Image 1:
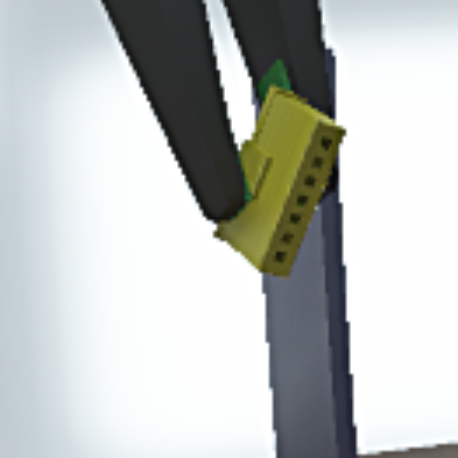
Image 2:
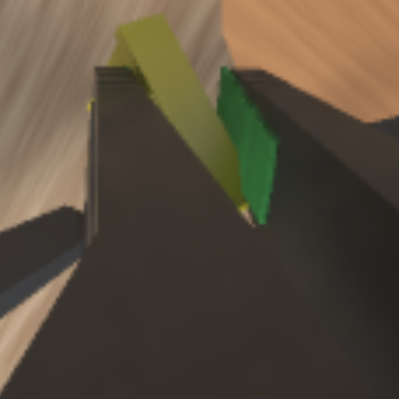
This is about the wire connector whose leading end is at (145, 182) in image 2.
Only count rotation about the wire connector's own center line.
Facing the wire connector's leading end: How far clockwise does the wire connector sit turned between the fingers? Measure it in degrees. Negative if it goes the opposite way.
22
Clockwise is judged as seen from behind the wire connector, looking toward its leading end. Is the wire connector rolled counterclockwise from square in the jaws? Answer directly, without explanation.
Yes
